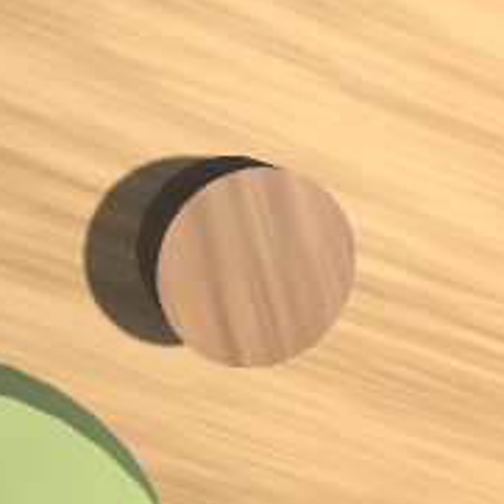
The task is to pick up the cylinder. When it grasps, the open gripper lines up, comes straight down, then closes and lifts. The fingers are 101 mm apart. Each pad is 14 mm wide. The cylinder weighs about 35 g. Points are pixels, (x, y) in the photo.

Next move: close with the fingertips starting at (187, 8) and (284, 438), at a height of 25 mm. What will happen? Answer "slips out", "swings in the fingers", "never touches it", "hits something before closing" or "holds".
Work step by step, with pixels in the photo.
Way in: clear.
The fingers overlap it by 13 mm from their tips.
Width at the pads: 43 mm
Once gripped, the pads press on it head-on.
Weight: about 35 g
Center of mass: (239, 258), 1 mm horizontally from the middle of where it's gripped
The pads can hold that.
Answer: holds
